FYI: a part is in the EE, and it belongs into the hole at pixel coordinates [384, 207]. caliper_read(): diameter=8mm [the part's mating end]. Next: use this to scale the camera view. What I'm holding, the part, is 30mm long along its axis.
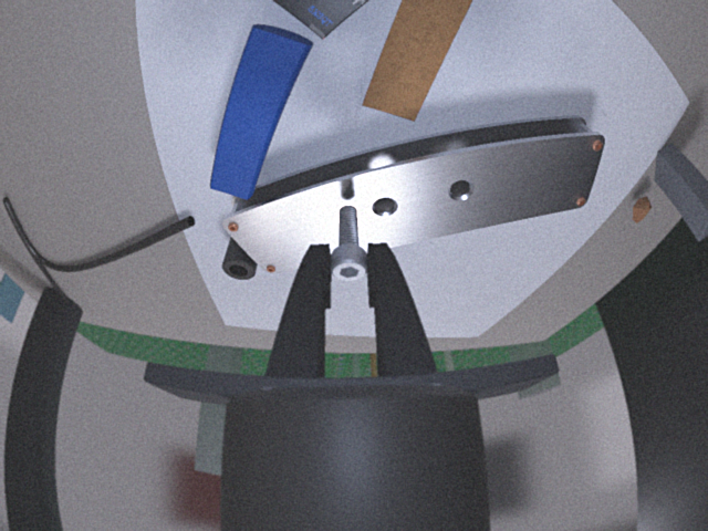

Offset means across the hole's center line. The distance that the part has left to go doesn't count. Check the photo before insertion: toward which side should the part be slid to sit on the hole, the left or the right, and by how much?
The right, 15.2 mm
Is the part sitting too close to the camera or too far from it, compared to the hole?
Too close
